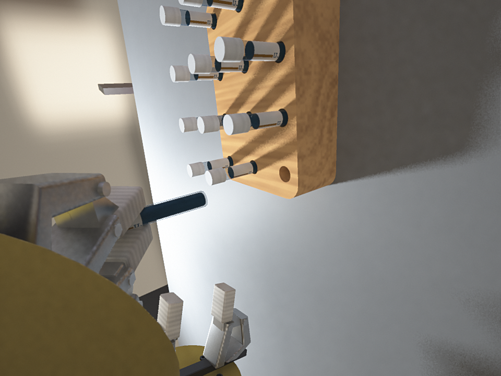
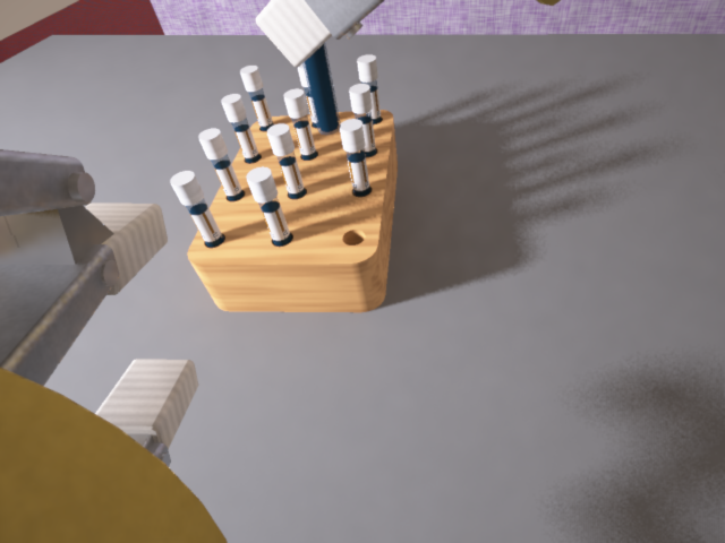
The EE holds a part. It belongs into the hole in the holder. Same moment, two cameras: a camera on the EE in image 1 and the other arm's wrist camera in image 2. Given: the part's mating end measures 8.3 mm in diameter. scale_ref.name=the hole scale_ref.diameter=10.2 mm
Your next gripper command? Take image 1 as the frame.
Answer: Shift the part 0.7 mm to the near side. Then slide it straight in.
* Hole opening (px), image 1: (284, 174)
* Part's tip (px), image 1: (204, 198)
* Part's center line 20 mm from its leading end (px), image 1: (165, 209)
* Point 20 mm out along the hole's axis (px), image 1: (258, 181)
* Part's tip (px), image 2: (329, 129)
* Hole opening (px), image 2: (353, 237)
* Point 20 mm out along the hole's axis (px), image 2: (346, 202)
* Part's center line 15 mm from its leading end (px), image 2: (321, 88)
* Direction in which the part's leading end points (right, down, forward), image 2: [0.13, 0.67, 0.73]
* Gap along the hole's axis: 53.8 mm
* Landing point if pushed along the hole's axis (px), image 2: (352, 238)
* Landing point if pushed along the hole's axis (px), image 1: (284, 175)
